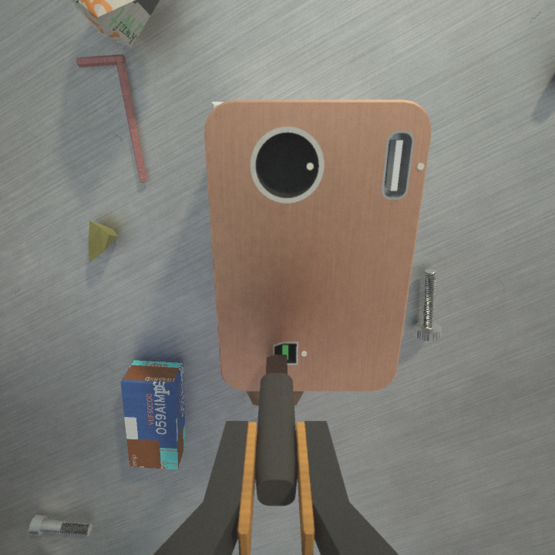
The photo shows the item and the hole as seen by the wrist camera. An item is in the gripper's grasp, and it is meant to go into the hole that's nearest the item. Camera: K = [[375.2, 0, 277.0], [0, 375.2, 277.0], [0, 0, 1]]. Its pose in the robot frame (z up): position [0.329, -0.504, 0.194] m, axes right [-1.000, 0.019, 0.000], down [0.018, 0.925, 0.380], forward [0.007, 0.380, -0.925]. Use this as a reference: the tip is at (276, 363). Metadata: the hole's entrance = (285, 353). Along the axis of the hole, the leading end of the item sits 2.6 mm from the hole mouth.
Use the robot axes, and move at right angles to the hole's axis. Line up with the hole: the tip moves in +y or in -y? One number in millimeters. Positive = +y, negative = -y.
-2.5
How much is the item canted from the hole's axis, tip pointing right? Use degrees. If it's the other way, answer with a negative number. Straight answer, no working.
0
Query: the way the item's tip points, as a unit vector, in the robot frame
[0.00, 0.00, -1.00]
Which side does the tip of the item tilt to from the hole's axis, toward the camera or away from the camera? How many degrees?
0 deg
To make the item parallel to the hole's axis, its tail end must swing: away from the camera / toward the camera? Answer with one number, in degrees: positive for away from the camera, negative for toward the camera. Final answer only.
0
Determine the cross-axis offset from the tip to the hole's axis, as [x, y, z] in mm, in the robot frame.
[-3.2, -2.5, 0.0]
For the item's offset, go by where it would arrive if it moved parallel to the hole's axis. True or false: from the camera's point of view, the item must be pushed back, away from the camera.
False
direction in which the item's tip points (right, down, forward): [0.00, -0.38, 0.92]
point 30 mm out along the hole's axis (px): (287, 411)
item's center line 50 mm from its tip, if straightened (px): (276, 487)
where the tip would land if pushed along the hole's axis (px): (276, 359)
